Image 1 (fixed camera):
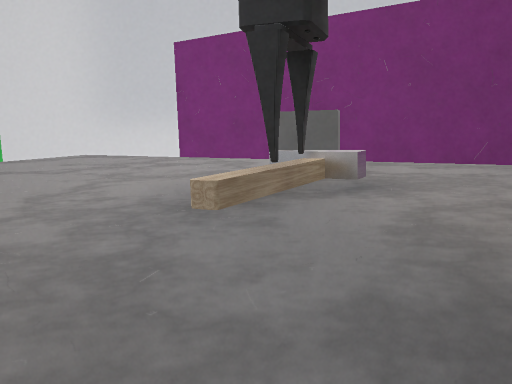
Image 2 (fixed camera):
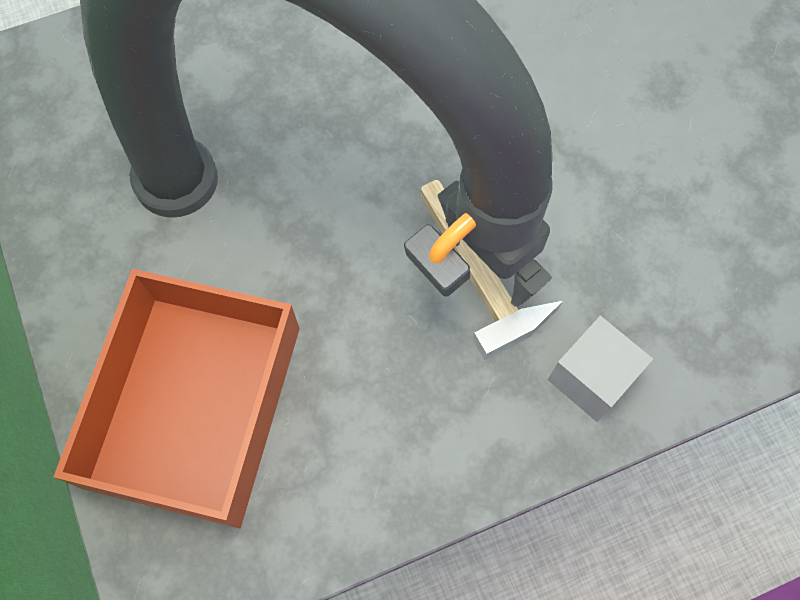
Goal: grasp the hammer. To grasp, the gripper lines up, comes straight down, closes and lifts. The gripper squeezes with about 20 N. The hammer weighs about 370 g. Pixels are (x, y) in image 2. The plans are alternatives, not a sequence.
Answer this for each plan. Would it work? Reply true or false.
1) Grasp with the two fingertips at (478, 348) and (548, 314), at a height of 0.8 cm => false
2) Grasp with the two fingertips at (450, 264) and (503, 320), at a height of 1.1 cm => false
